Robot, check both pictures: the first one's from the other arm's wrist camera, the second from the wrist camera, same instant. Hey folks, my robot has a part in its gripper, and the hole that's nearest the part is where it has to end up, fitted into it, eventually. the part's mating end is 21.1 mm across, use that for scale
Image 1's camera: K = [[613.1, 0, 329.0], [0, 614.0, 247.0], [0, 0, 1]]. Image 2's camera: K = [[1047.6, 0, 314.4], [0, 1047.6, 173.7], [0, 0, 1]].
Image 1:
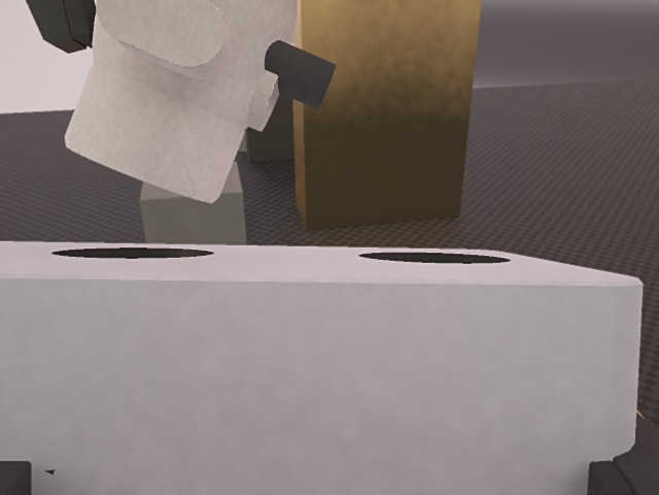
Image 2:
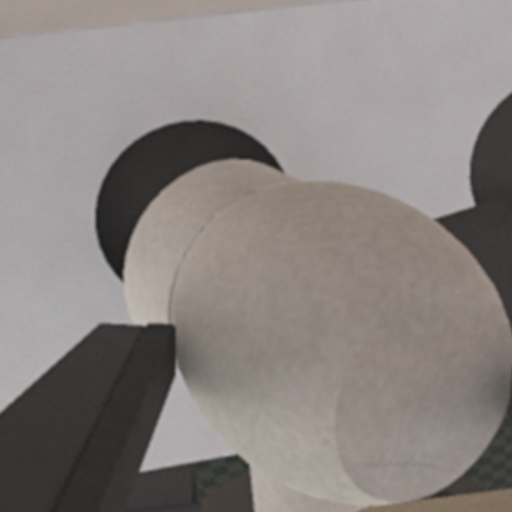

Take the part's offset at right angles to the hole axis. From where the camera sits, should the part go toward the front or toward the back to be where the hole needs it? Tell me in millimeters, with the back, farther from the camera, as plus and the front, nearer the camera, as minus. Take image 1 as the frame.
+2 mm
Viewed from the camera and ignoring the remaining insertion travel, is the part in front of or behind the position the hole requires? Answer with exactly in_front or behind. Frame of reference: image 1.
in_front
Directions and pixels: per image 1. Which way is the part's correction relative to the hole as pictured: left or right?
Left
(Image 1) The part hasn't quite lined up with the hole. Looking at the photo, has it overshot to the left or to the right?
It has overshot to the right.
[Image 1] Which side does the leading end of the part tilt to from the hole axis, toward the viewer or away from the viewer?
Away
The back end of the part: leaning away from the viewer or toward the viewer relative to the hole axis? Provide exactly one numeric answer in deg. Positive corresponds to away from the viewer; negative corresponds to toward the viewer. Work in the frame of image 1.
-7.0
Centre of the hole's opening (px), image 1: [136, 252]
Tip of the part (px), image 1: [142, 174]
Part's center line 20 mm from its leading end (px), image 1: [196, 34]
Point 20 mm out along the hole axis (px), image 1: [136, 106]
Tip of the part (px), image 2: [219, 261]
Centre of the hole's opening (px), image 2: [195, 216]
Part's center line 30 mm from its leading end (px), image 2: [403, 378]
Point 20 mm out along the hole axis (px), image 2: [216, 283]
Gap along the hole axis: 11 mm
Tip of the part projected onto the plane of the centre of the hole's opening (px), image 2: [208, 227]
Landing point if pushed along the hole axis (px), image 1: [142, 253]
